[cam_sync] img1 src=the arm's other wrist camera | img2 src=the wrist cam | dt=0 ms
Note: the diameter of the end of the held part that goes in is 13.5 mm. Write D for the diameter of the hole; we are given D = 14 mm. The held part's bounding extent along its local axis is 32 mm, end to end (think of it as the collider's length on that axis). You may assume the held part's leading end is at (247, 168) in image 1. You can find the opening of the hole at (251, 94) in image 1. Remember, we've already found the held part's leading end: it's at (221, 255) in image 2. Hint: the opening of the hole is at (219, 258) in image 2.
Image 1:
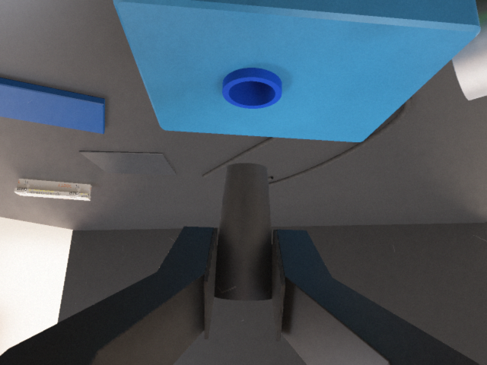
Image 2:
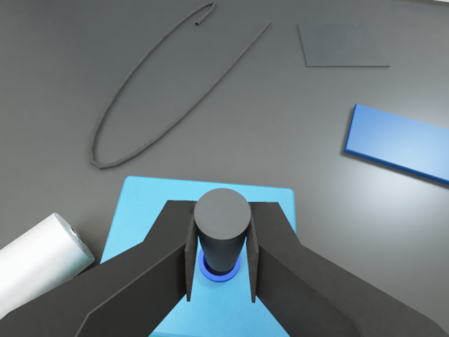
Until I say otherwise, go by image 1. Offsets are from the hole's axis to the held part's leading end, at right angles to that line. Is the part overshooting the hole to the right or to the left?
left
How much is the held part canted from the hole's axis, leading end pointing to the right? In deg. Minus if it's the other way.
-0.1
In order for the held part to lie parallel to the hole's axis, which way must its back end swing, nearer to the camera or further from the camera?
Nearer
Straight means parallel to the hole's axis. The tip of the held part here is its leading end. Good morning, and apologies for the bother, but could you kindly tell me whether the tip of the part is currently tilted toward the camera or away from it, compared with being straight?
Toward
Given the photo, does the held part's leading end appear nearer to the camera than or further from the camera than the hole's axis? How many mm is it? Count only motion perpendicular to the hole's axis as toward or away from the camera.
5.6 mm nearer
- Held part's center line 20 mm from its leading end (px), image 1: (244, 245)
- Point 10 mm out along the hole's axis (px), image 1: (251, 124)
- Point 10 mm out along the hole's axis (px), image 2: (219, 251)
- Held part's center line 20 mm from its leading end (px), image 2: (222, 231)
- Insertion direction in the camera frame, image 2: [-0.01, 0.53, 0.85]
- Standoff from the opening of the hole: 25.3 mm
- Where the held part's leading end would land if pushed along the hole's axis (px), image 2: (221, 272)
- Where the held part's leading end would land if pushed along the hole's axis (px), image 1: (249, 83)
